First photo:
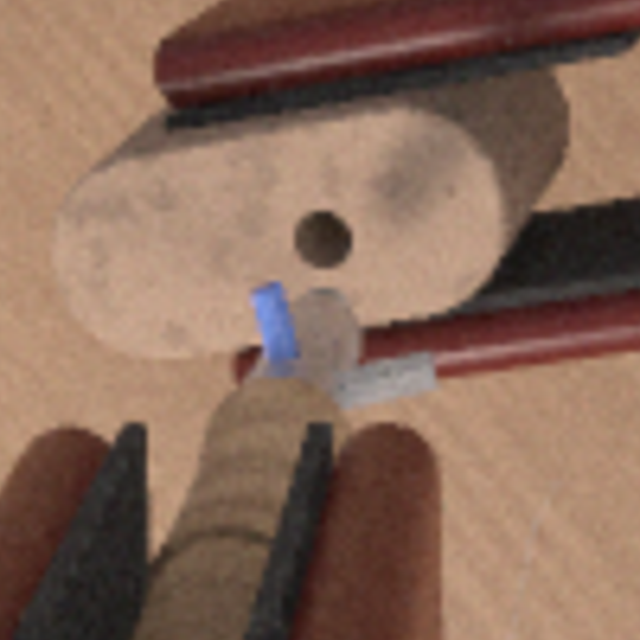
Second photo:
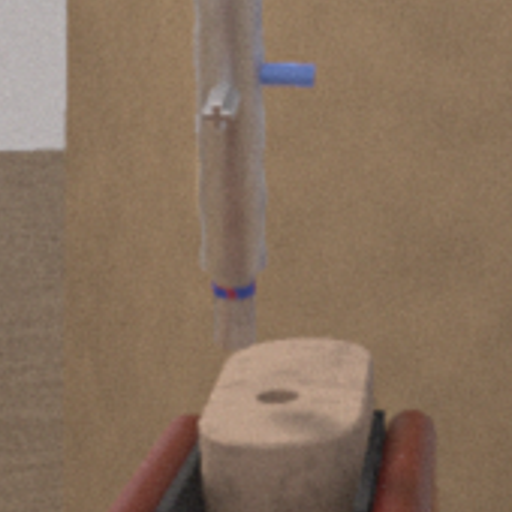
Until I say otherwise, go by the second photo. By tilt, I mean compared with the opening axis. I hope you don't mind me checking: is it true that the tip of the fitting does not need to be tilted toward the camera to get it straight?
No
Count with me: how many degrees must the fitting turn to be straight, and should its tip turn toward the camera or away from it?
11 degrees, toward the camera.
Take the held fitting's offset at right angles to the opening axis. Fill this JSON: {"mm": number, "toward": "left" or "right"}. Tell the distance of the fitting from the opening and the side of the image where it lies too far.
{"mm": 3, "toward": "left"}
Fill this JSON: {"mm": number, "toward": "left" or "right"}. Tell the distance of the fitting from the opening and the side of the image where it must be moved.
{"mm": 3, "toward": "right"}
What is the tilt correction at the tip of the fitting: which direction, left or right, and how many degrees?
Right, 2°
